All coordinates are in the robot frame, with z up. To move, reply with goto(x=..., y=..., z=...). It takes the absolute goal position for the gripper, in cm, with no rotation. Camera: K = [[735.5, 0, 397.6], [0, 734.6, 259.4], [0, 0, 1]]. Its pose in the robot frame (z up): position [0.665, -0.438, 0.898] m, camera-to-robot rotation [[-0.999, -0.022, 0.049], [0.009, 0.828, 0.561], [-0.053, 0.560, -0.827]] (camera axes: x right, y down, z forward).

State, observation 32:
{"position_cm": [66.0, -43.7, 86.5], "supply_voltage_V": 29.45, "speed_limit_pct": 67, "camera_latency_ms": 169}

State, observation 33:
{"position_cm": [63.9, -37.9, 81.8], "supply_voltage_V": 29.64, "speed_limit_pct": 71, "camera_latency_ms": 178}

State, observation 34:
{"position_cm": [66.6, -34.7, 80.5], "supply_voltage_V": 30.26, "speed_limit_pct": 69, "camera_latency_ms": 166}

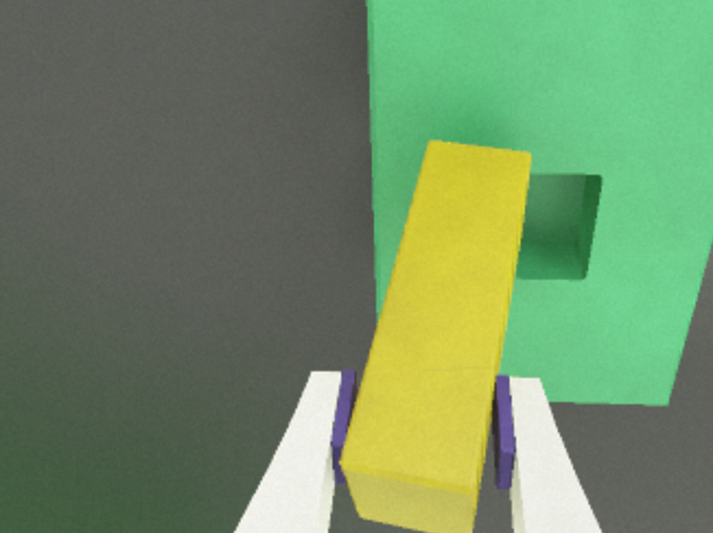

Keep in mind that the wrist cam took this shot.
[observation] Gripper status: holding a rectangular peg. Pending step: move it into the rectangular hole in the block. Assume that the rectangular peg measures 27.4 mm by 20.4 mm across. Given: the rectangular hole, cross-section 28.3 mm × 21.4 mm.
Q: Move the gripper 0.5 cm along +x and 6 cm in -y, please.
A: goto(x=67.1, y=-40.7, z=80.5)

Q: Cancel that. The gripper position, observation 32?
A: [66.0, -43.7, 86.5]

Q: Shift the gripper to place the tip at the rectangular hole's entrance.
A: goto(x=64.9, y=-33.3, z=79.8)
